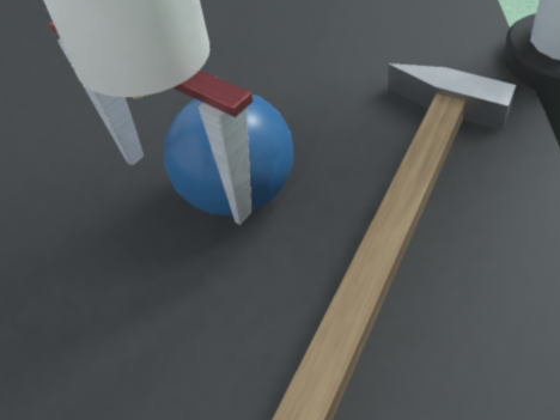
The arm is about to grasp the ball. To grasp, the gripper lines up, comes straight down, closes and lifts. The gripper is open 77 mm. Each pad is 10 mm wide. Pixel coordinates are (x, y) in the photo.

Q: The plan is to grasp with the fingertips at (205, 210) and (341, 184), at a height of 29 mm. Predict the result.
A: A finger hits the ball on the way in.
